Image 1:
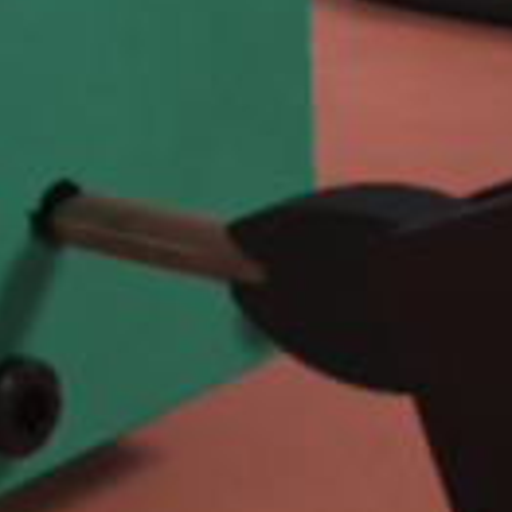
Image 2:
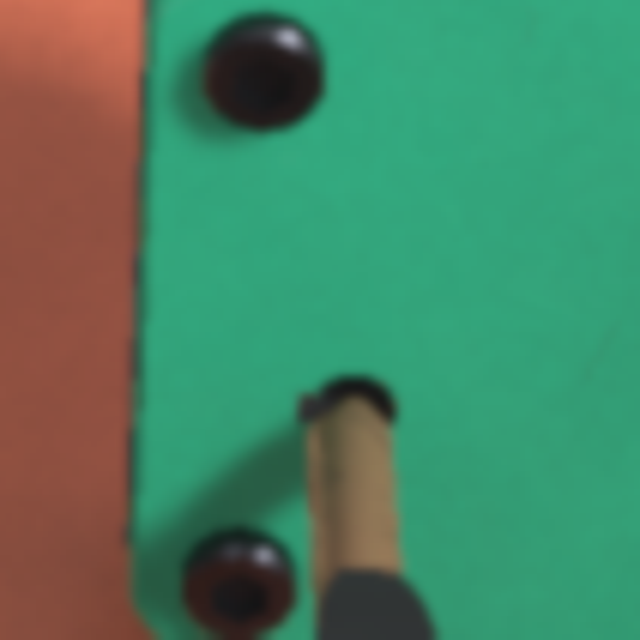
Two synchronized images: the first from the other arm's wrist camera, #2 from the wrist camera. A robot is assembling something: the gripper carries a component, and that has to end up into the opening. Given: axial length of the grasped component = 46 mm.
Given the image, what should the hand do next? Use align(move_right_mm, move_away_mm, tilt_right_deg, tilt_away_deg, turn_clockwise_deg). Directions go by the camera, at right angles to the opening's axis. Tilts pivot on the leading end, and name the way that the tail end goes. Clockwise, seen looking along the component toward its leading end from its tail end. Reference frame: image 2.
align(0.0, 0.0, 0, 0, 0)
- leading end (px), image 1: (63, 215)
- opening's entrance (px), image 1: (61, 215)
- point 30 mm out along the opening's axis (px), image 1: (506, 311)
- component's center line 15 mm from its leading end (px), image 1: (265, 259)
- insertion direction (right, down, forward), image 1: [-0.75, -0.07, 0.65]
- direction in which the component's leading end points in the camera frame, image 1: [-0.75, -0.07, 0.65]
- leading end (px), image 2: (353, 412)
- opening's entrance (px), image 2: (353, 410)
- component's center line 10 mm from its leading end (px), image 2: (361, 553)
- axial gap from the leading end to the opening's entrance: 0.0002 m
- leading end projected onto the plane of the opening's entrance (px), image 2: (353, 410)
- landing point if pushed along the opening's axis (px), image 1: (61, 215)
